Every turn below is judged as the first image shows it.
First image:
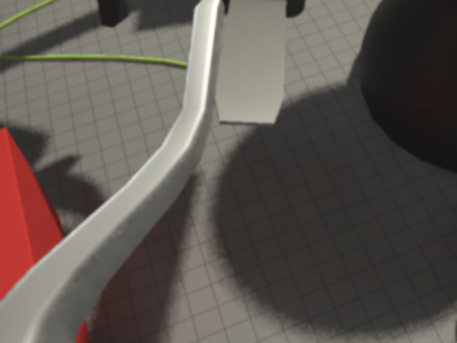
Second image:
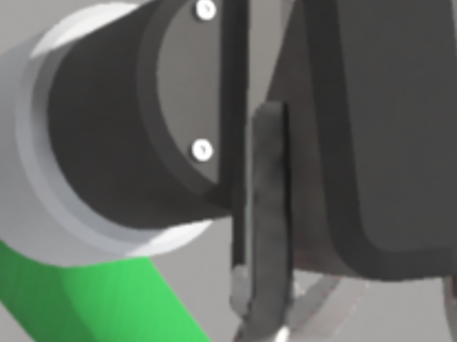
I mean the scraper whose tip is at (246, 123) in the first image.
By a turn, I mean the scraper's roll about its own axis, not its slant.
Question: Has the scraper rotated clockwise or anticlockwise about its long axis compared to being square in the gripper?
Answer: clockwise

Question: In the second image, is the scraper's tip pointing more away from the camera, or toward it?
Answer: away
